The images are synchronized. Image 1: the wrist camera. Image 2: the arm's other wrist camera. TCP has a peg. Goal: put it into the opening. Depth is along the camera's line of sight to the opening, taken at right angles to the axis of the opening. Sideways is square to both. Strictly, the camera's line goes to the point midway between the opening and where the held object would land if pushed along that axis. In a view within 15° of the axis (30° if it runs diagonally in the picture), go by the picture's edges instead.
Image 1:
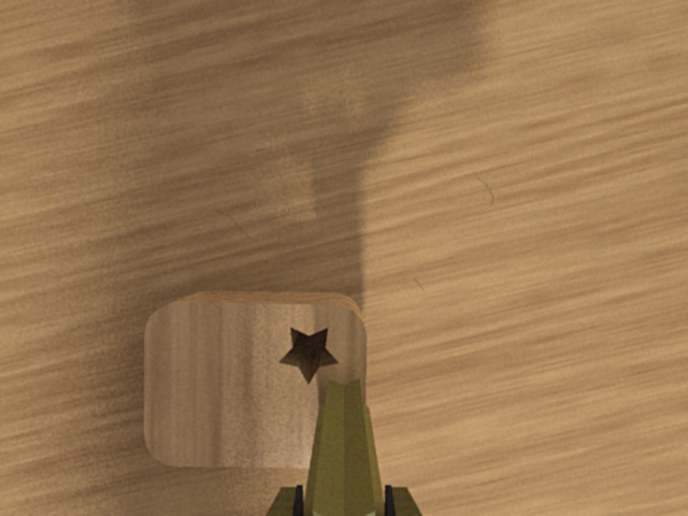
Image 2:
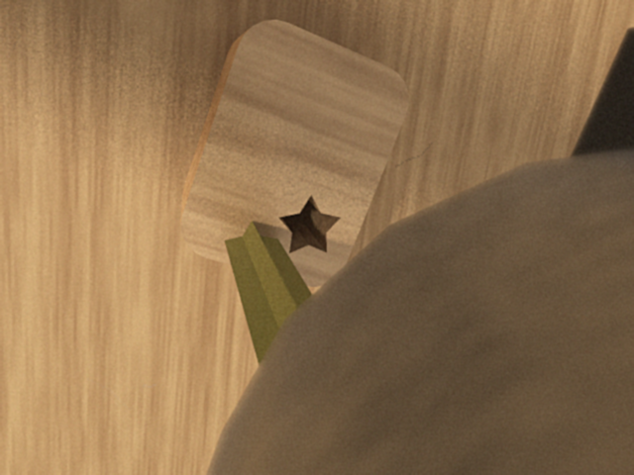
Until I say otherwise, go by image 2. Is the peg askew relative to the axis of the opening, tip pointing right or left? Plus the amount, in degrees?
1° left

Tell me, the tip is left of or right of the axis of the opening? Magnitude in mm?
20.0 mm left

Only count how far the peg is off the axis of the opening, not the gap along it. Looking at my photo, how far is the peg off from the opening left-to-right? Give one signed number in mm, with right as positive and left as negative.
-20.0 mm

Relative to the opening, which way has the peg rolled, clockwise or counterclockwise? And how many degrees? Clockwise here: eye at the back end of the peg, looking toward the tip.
1° counterclockwise
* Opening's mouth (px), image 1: [308, 353]
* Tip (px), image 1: [344, 399]
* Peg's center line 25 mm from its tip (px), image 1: [344, 421]
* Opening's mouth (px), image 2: [309, 227]
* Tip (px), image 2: [251, 248]
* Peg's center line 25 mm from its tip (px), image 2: [262, 273]
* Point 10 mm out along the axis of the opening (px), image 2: [316, 235]
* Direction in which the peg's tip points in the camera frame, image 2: [-0.24, -0.27, 0.93]
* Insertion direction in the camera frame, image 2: [-0.22, -0.28, 0.94]
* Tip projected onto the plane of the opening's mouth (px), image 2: [251, 247]
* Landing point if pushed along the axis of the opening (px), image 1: [343, 399]

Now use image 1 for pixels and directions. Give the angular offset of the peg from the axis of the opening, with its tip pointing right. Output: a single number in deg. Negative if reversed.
0

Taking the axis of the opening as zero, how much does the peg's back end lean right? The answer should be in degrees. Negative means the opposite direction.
0
